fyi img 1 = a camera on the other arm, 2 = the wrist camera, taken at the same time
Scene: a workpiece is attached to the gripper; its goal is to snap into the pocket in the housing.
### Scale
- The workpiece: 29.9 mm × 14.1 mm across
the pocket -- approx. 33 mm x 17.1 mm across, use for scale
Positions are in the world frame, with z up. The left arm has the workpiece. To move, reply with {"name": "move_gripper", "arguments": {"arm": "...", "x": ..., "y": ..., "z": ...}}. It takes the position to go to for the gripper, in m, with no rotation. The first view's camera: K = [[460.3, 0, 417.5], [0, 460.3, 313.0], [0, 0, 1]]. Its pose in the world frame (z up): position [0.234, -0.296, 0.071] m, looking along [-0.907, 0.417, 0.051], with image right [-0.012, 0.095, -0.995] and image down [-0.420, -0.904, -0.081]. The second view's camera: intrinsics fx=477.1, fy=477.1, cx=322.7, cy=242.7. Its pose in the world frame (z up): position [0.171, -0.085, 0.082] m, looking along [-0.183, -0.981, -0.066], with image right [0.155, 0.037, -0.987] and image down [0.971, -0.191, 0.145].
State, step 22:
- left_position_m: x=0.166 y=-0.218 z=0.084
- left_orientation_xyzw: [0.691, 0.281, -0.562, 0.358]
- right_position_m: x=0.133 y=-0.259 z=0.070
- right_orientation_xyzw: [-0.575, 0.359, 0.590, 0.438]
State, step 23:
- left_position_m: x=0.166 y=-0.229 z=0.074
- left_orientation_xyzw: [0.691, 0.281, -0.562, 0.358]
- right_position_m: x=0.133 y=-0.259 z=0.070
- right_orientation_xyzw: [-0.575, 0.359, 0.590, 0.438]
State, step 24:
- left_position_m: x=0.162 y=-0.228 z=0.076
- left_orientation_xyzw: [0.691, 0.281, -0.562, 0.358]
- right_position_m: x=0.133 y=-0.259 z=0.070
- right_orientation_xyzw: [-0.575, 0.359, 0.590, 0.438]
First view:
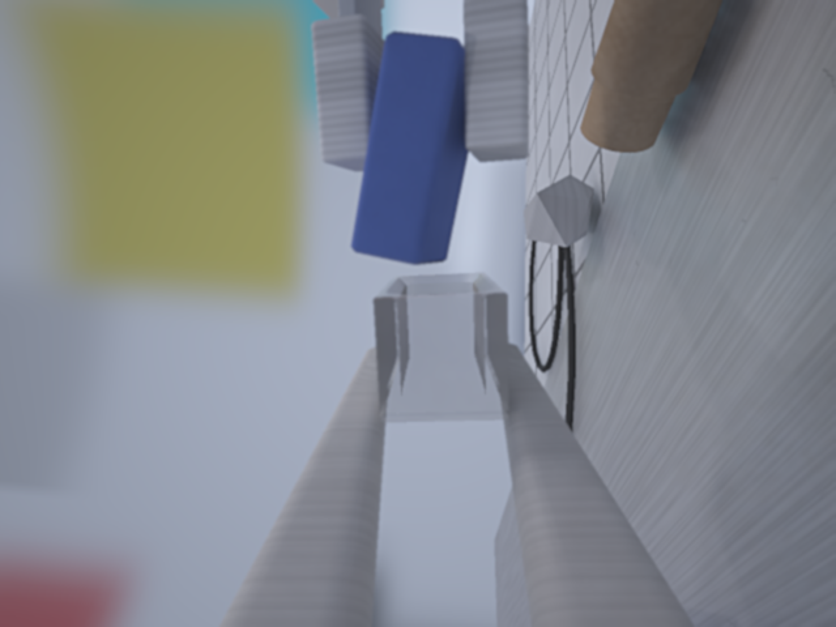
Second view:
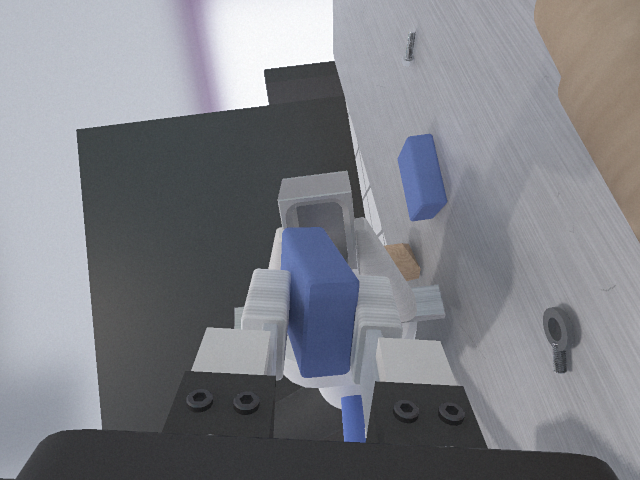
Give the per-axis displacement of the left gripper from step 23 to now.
x=-0.004 y=0.001 z=0.002
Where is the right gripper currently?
x=0.133 y=-0.259 z=0.070
